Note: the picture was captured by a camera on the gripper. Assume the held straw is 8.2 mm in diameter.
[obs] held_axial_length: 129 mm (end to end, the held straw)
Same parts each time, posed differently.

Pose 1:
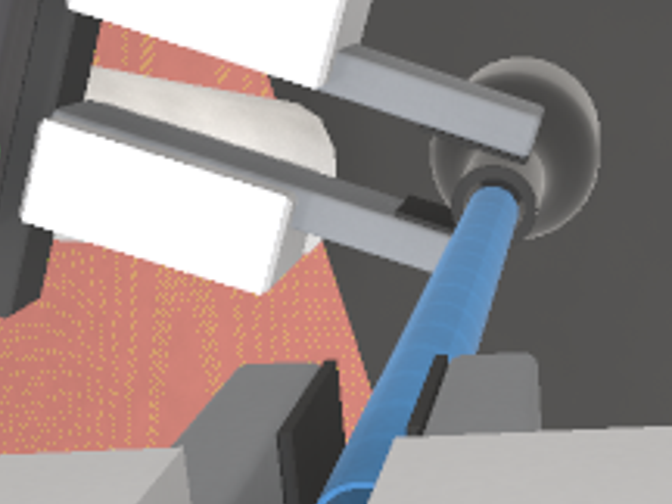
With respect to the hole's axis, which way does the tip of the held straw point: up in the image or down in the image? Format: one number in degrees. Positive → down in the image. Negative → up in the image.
0
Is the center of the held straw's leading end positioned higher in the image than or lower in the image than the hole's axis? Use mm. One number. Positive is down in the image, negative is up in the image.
0.0

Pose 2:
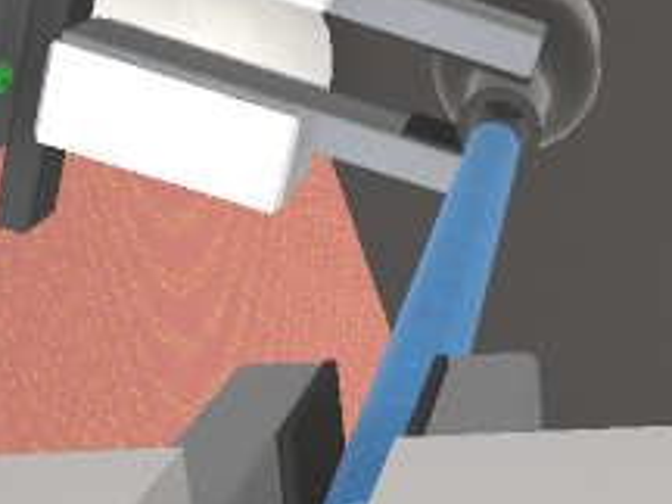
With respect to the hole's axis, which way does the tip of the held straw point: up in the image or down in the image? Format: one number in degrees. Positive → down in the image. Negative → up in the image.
0
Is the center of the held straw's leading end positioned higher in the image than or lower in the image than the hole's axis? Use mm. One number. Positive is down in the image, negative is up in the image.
0.0

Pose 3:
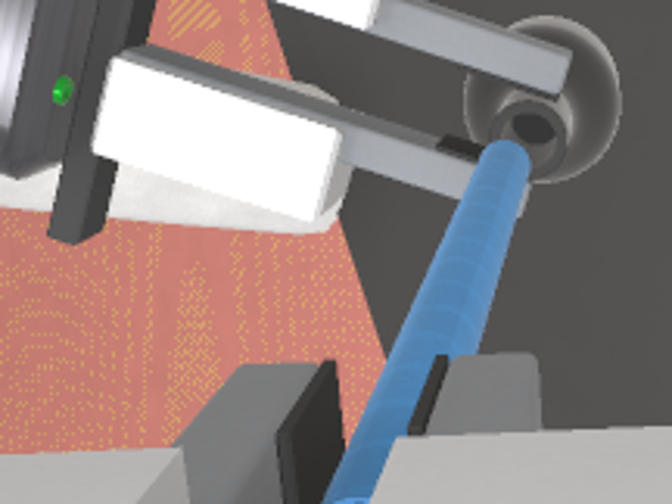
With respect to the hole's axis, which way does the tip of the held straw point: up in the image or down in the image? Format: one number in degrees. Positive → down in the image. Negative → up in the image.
-4
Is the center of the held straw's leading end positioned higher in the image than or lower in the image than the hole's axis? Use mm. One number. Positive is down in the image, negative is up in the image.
0.5

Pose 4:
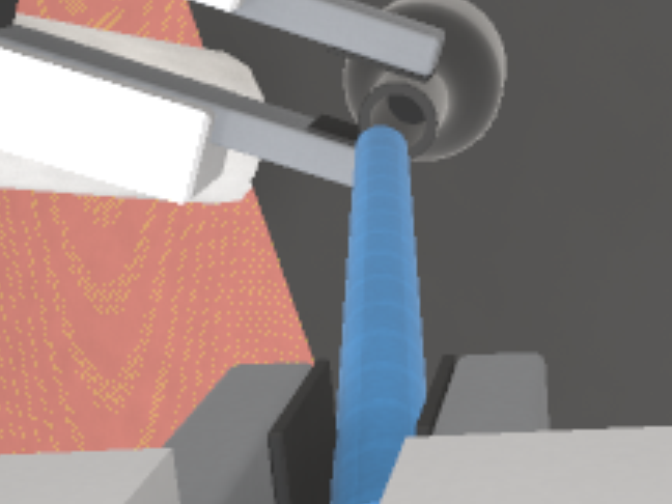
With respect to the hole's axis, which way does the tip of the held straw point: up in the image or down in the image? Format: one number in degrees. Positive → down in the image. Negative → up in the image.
-4
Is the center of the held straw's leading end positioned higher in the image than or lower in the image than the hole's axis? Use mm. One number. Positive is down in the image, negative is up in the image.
0.1

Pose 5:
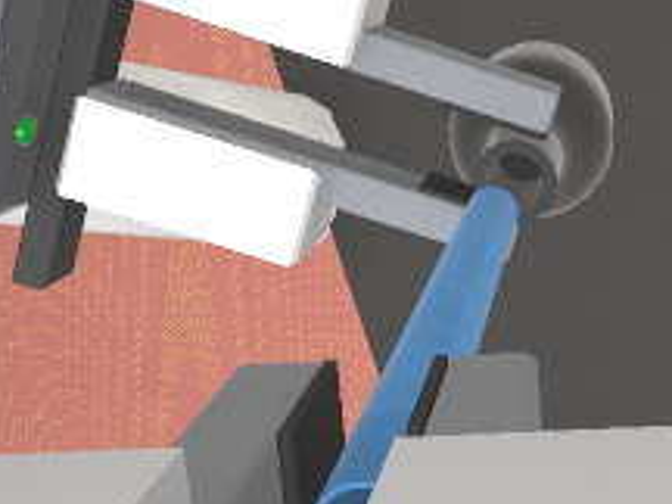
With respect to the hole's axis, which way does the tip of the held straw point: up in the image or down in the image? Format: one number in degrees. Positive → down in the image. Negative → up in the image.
0
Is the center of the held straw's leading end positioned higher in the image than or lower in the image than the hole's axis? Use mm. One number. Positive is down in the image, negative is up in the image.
2.8

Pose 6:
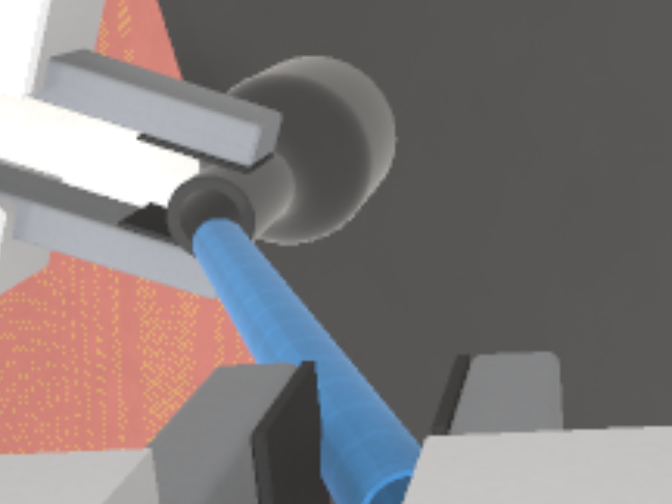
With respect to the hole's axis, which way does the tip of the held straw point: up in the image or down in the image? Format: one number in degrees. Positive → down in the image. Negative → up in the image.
3
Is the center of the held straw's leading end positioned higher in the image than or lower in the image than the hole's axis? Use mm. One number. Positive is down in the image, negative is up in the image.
2.5

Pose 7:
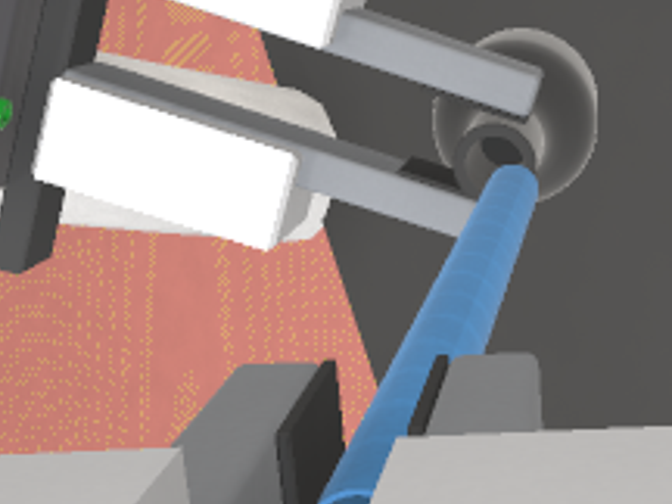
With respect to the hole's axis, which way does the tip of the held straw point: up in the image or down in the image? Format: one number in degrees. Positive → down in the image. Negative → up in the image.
-2
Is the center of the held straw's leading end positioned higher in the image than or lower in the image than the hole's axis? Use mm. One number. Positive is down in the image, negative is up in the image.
2.2

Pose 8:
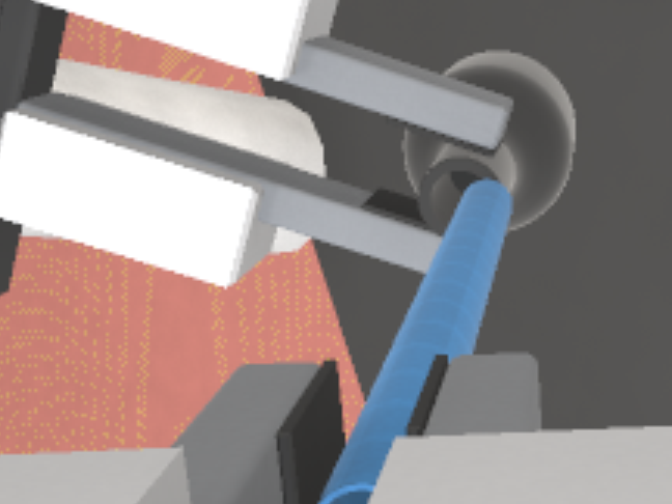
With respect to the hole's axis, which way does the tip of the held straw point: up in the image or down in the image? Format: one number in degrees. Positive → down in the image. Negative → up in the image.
-1
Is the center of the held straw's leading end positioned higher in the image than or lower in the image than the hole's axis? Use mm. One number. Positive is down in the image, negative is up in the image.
0.2
